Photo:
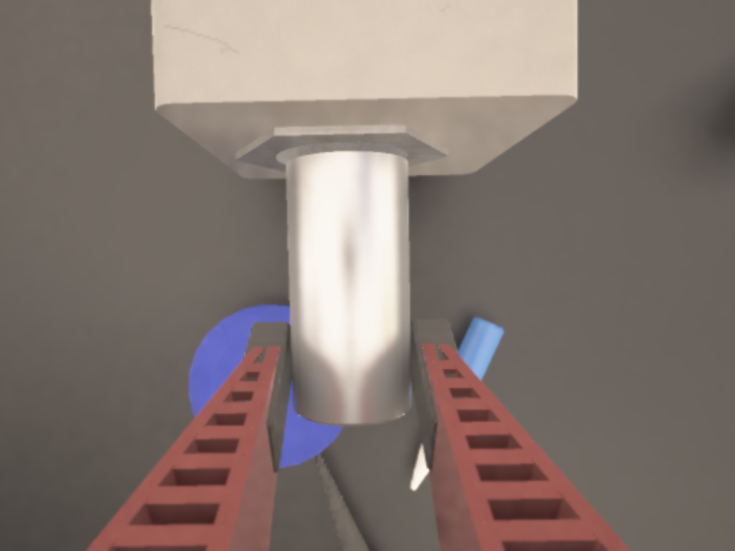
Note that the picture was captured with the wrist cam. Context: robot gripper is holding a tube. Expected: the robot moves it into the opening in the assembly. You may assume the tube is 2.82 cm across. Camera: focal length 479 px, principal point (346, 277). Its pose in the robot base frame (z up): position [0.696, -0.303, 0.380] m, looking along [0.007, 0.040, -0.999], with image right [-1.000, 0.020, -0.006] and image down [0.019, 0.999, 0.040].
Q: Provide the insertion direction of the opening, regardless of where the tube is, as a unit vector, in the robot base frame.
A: [0.00, -1.00, 0.00]
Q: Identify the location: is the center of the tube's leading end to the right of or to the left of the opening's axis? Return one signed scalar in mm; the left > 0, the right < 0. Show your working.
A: Tip at (346, 164), opening at (341, 158)
Gap along the axis ≈ 3.0 mm
Pushed straight in, it lands at (346, 151)
Its miss has a component of 4.7 px to the right
Scale that way ≈ 4.16 px/mm
Offset = 4.7 / 4.16 = 1.1 mm
Answer: -1.1
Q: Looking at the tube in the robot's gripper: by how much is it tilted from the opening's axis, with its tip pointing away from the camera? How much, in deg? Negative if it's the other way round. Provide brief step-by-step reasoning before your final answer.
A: Tip at (346, 164)
50 mm back along its center line: (351, 376)
If it were straight, that would be at (350, 376)
The difference has a component of 0.2 px further from the camera
At about 1.04 px/mm, that's 0.2 / 1.04 = 0.2 mm
Its tail end leans asin(0.2 / 50) = 0° that way
Answer: 0
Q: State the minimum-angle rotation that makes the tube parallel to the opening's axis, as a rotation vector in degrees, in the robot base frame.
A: [0, 0, 0]
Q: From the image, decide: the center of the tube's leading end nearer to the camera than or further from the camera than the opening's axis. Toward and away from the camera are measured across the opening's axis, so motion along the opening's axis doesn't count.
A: nearer
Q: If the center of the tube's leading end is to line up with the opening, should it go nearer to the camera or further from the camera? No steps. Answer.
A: further
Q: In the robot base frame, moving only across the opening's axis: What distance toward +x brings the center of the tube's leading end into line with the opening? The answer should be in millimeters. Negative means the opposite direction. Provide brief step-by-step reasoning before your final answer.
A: Move to the right ≈ -1.1 mm, along [-1.00, 0.00, -0.01]
Move further from the camera ≈ 7.3 mm, along [0.01, 0.00, -1.00]
x: -1.1 × -1.0 + 7.3 × 0.01 = 1.2 mm
Answer: 1.2
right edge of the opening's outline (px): (407, 156)
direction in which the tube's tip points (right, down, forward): [-0.02, -1.00, -0.04]
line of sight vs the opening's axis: 78 degrees
